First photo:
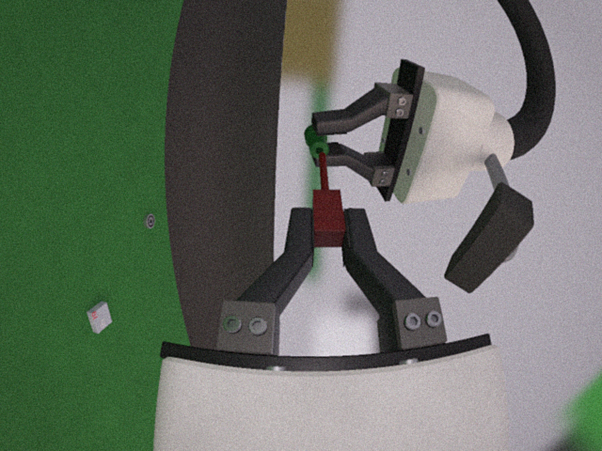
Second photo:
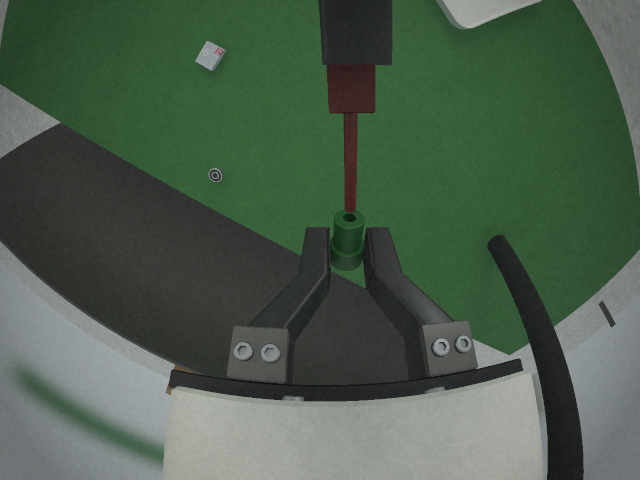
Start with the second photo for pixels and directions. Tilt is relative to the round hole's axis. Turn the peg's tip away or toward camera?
away
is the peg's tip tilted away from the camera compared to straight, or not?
no
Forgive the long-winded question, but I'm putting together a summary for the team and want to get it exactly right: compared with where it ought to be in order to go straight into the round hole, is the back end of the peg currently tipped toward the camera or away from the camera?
Away
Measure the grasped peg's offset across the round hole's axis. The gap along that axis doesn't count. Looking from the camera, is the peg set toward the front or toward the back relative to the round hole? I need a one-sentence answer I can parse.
It is set toward the front.
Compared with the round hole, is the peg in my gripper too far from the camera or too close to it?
It's too close to the camera.
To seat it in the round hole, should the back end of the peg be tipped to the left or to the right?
right
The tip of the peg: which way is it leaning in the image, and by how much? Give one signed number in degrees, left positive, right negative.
-3.4°
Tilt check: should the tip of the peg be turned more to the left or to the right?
left
